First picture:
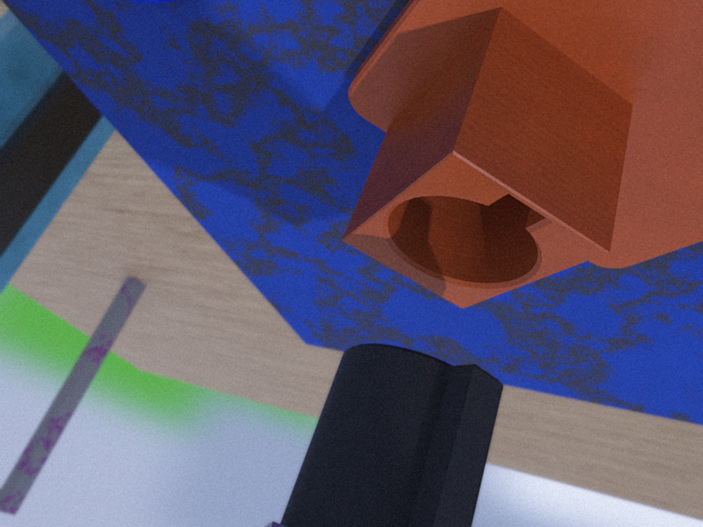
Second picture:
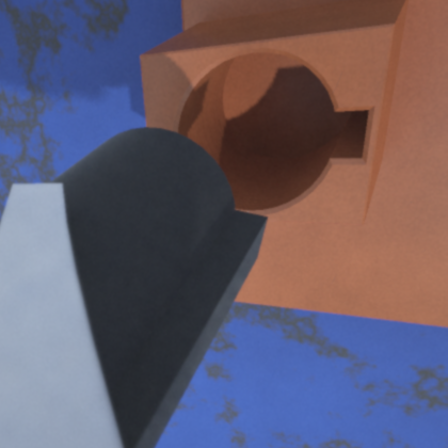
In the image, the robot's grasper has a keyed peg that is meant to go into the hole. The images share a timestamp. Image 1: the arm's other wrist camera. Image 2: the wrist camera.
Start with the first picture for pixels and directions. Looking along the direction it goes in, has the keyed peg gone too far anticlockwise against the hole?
No
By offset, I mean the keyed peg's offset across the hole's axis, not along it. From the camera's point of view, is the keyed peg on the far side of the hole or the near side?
The far side
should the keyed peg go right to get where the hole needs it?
yes
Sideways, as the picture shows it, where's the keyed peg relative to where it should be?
Too far left
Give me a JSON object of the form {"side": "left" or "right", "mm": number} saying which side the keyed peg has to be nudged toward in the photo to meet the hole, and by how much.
{"side": "right", "mm": 1.1}
